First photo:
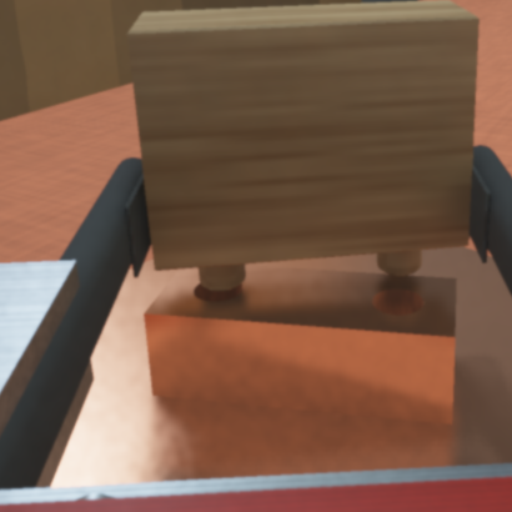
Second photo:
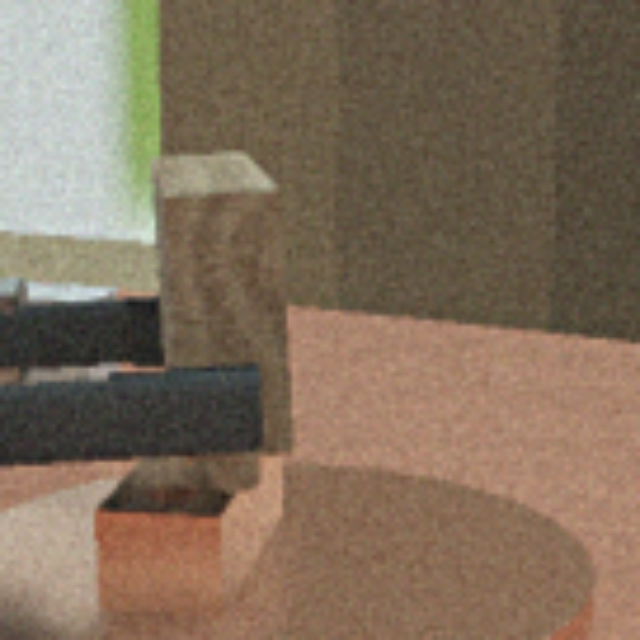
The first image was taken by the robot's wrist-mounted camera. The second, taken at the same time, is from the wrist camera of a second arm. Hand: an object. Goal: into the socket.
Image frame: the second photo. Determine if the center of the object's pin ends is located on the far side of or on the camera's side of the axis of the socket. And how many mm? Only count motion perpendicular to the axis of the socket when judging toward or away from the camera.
1 mm to the camera's side

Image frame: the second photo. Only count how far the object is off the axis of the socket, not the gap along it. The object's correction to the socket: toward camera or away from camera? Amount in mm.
Away from camera, 1 mm.

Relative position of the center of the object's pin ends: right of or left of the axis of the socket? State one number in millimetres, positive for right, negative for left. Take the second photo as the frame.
6

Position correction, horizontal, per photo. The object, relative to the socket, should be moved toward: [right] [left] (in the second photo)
Left

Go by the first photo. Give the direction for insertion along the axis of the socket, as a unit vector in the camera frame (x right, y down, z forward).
[0.02, 0.96, 0.29]

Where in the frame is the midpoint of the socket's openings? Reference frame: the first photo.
(306, 295)

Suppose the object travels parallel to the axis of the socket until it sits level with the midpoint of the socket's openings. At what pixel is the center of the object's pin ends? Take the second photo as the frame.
(227, 466)

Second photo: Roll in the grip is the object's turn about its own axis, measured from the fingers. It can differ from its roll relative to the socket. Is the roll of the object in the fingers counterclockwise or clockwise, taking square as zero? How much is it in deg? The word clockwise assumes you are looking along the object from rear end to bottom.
4.4° counterclockwise

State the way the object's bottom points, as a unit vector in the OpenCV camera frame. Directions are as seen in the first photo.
[0.02, 0.94, 0.34]

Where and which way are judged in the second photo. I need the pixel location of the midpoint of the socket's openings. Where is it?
(195, 464)

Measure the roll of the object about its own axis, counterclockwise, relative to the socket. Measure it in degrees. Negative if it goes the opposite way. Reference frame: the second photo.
16.8

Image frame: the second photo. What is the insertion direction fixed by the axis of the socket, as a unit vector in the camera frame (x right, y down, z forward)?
[0.02, 0.96, 0.27]

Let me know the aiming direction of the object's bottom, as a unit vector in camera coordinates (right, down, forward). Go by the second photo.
[0.06, 0.96, 0.27]

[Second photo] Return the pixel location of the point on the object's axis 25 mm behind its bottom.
(218, 318)

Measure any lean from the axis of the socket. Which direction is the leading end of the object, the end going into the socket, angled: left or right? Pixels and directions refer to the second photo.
right

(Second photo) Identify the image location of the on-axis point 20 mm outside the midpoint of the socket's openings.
(193, 355)

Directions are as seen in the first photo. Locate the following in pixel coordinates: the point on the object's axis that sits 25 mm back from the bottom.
(308, 153)

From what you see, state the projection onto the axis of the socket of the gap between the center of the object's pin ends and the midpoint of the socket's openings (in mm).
2

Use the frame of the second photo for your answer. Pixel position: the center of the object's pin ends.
(227, 457)

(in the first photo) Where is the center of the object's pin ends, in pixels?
(312, 273)

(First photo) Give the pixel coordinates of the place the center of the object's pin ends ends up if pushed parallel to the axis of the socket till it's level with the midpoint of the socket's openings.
(312, 280)
